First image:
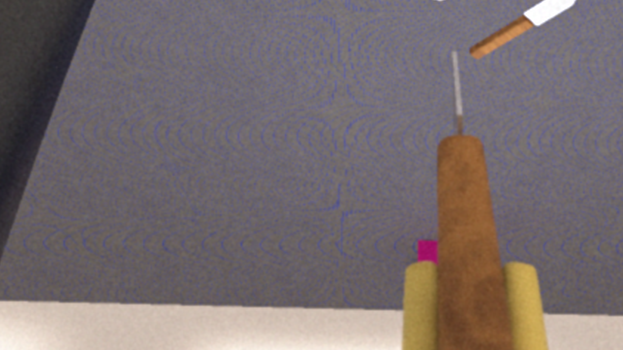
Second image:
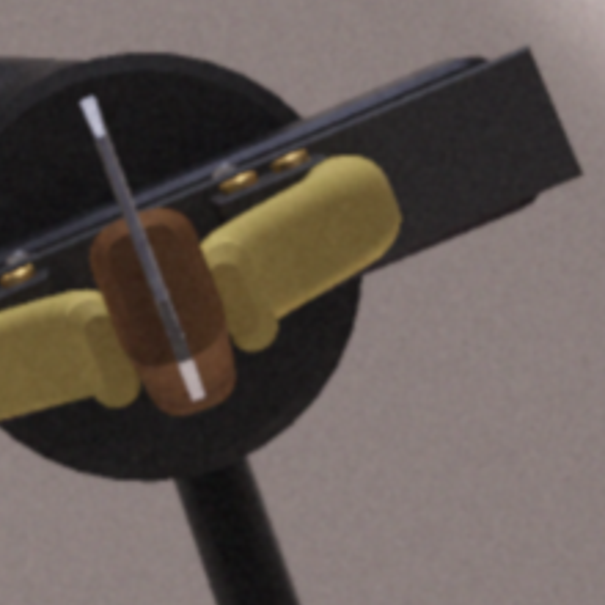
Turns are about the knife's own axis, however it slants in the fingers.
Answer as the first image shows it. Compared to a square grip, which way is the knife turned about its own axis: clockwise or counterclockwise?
counterclockwise
